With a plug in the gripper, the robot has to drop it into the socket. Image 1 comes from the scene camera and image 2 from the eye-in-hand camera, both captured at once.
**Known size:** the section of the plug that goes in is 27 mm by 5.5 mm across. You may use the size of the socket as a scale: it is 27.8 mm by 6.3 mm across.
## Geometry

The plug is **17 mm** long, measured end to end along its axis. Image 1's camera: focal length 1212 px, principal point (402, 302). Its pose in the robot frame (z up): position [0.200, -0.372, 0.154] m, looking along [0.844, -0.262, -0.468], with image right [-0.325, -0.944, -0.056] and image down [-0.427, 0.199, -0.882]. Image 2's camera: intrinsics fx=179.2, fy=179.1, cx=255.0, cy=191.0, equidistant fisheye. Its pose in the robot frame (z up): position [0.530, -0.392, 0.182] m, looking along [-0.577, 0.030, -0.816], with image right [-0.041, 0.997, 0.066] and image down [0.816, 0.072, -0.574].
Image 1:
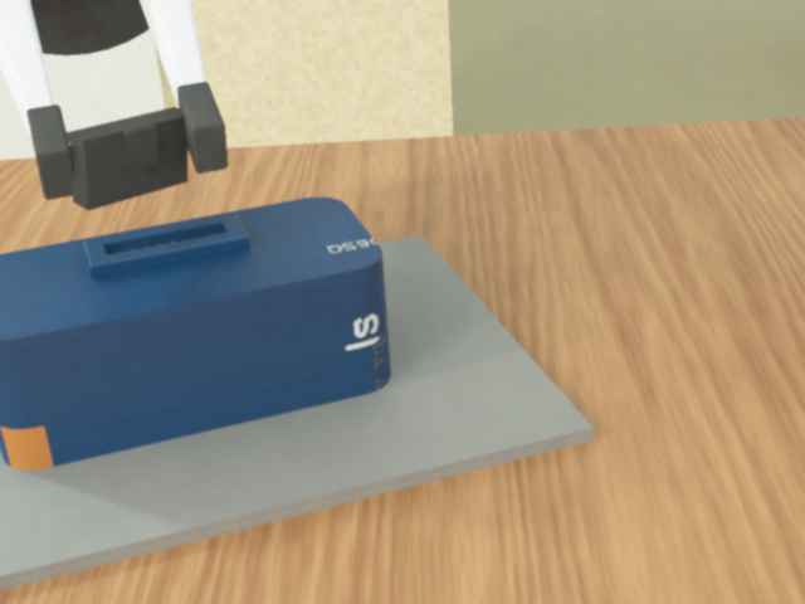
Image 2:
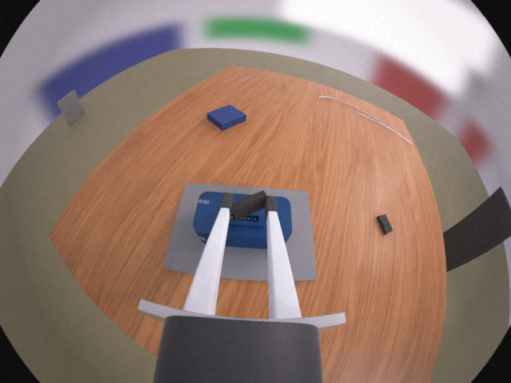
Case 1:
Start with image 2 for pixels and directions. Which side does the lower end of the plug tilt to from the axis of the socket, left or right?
Right

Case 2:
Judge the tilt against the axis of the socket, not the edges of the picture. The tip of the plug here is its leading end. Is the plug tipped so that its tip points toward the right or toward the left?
Its tip points toward the right.

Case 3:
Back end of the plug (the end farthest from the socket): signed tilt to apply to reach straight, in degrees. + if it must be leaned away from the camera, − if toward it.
-4°

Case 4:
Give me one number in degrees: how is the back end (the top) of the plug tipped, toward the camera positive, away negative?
-4°

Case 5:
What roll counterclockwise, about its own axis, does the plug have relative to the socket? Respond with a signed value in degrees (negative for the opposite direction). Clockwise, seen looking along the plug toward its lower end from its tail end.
28

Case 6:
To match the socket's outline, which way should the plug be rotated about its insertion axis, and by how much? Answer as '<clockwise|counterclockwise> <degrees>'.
clockwise 28

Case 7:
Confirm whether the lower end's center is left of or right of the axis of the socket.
Right

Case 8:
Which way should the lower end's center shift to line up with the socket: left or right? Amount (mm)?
Left, 5.7 mm

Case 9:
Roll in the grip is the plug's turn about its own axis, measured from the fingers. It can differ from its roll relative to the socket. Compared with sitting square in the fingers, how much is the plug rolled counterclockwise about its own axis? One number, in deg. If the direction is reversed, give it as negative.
28

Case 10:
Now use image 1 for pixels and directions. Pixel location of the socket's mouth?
(165, 238)

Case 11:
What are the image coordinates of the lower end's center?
(131, 192)

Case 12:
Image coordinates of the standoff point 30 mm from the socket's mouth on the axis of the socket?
(145, 113)

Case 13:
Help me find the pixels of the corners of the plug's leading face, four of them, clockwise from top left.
(72, 203), (173, 174), (187, 182), (87, 211)

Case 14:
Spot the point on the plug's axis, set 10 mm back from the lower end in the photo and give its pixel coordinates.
(131, 150)

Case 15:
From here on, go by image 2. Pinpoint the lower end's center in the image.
(250, 211)

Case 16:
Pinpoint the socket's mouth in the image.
(243, 217)

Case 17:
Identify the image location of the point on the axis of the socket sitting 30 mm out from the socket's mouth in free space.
(243, 199)

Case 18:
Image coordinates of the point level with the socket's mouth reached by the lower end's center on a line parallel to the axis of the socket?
(249, 218)

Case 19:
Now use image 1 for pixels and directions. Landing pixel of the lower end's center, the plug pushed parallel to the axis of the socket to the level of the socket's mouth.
(140, 242)

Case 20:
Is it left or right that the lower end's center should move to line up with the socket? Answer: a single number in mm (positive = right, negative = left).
5.7
